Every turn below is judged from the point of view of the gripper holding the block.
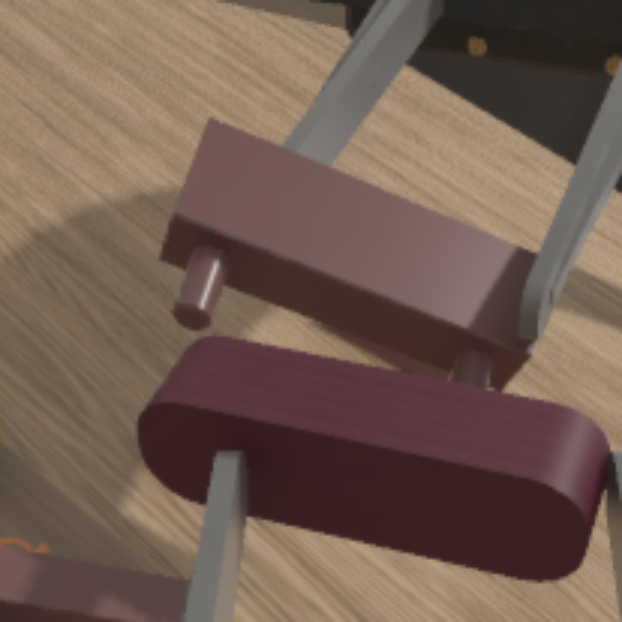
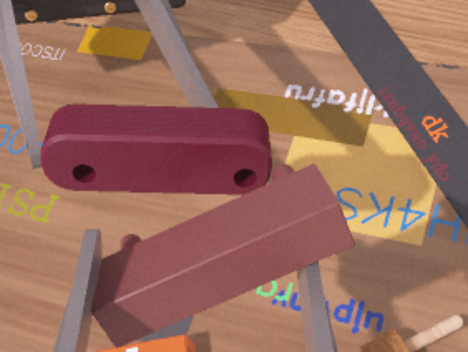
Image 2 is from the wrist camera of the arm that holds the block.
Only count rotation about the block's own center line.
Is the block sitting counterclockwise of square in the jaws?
Yes
